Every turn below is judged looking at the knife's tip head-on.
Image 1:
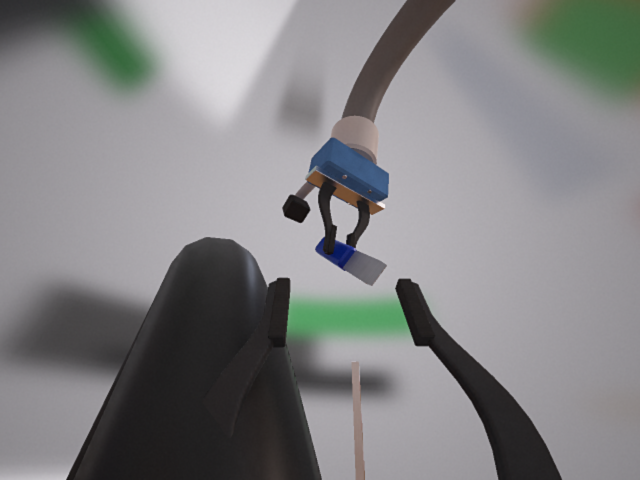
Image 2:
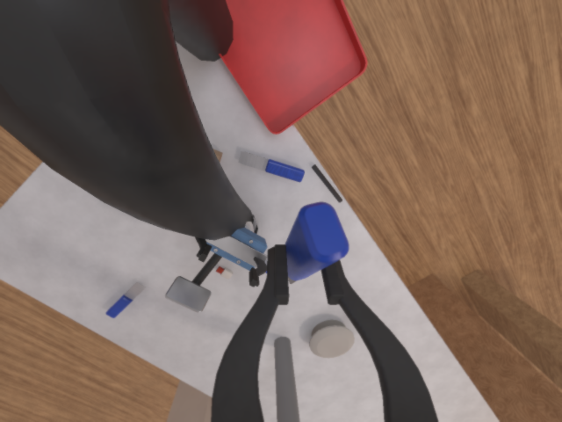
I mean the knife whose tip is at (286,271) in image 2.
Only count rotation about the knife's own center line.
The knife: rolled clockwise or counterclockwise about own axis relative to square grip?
clockwise
